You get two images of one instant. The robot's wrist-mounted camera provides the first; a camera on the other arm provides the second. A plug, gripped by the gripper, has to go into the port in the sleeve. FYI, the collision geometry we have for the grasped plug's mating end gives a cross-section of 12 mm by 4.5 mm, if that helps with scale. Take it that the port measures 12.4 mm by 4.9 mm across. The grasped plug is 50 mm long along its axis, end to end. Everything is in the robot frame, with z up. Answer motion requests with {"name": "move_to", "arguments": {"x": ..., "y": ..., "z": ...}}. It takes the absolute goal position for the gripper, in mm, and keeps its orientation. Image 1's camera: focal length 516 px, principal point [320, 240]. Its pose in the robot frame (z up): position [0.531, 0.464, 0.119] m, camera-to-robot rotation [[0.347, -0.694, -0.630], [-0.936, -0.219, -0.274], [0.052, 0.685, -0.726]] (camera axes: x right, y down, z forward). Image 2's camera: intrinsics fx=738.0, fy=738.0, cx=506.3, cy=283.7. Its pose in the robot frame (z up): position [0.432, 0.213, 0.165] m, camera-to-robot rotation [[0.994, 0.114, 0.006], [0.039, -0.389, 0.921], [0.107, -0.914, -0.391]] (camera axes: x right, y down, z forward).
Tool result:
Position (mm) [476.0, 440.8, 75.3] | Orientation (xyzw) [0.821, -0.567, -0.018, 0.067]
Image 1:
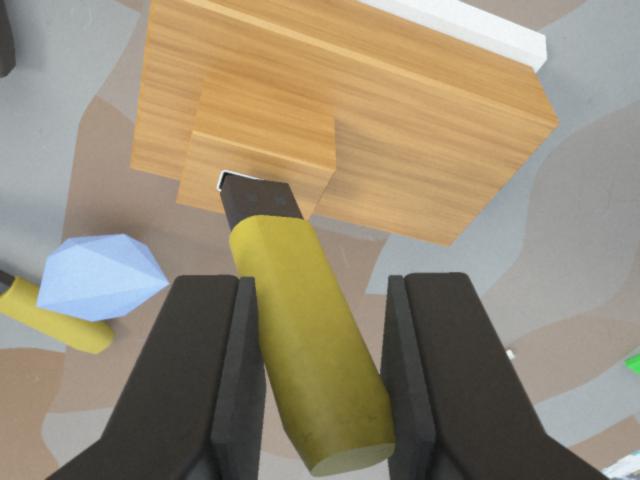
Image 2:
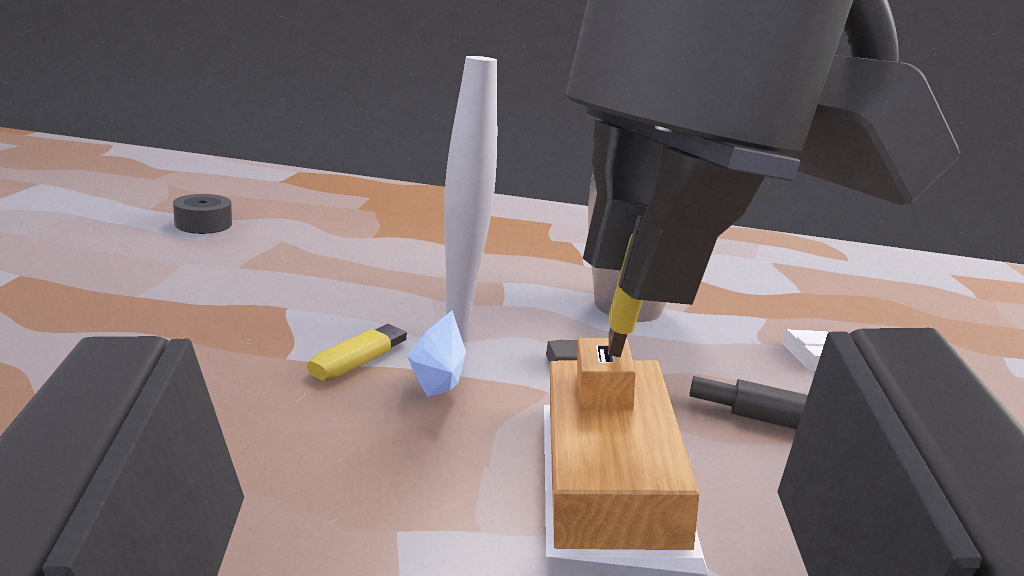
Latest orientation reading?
[0.821, -0.567, -0.018, 0.067]
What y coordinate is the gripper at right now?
440.8 mm
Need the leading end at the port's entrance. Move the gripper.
{"name": "move_to", "arguments": {"x": 473.2, "y": 440.4, "z": 71.7}}
